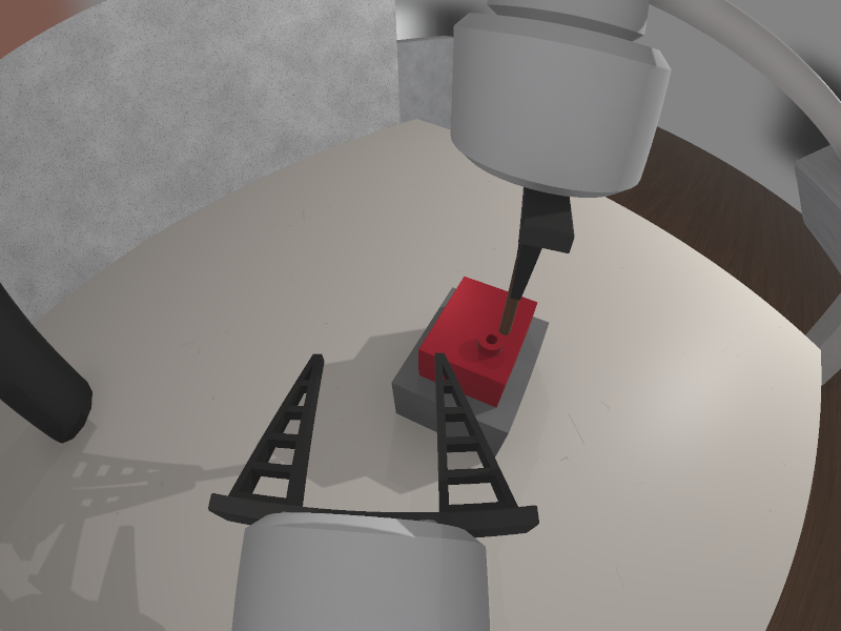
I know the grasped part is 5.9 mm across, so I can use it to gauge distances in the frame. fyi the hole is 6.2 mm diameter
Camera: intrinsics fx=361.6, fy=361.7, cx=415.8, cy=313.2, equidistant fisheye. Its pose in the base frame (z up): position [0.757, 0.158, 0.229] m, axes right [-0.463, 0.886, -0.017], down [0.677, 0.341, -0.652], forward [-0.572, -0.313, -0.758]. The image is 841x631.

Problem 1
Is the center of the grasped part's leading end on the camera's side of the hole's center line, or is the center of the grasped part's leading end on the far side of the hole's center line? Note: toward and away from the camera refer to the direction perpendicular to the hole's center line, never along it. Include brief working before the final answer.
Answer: Leading end at [504, 331], hole at [491, 339]
Gap along the axis ≈ 10.9 mm
Pushed straight in, it lands at [500, 344]
Its miss has a component of 2.5 px towards the camera
Scale that way ≈ 1.5 px/mm
Offset = 2.5 / 1.5 = 1.7 mm
Final answer: camera's side

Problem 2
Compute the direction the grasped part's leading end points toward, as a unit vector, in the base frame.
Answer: [0.03, 0.01, -1.00]

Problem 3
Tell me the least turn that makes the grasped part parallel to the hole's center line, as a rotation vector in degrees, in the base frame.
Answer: [0, 2, 0]

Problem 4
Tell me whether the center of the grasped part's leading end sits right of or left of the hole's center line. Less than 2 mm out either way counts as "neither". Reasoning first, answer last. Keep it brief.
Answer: Leading end at [504, 331], hole at [491, 339]
Gap along the axis ≈ 10.9 mm
Pushed straight in, it lands at [500, 344]
Its miss has a component of 10.4 px right
Scale that way ≈ 1.87 px/mm
Offset = 10.4 / 1.87 = 5.6 mm
Final answer: right

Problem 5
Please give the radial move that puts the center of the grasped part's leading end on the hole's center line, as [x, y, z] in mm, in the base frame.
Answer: [-0.9, -5.7, 0.0]

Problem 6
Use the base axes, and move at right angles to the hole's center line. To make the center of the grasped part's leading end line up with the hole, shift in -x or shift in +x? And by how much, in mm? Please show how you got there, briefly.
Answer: Move right ≈ -5.6 mm, along [-0.14, 0.99, 0.00]
Move away from the camera ≈ 1.6 mm, along [-0.99, -0.14, 0.00]
x: -5.6 × -0.14 + 1.6 × -0.99 = -0.8 mm
Final answer: 0.8 mm -x

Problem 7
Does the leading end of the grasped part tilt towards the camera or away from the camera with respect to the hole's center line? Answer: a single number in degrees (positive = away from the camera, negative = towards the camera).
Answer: -2

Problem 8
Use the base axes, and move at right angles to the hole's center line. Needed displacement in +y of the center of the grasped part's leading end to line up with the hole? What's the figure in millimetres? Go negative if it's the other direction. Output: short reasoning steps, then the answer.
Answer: Move right ≈ -5.6 mm, along [-0.14, 0.99, 0.00]
Move away from the camera ≈ 1.6 mm, along [-0.99, -0.14, 0.00]
y: -5.6 × 0.99 + 1.6 × -0.14 = -5.8 mm
Final answer: -5.8
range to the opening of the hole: 19.3 cm
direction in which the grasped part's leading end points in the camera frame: [0.01, 0.67, 0.74]
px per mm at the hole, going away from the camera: 1.5
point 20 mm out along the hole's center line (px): [497, 314]
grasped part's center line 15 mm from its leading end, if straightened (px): [509, 311]
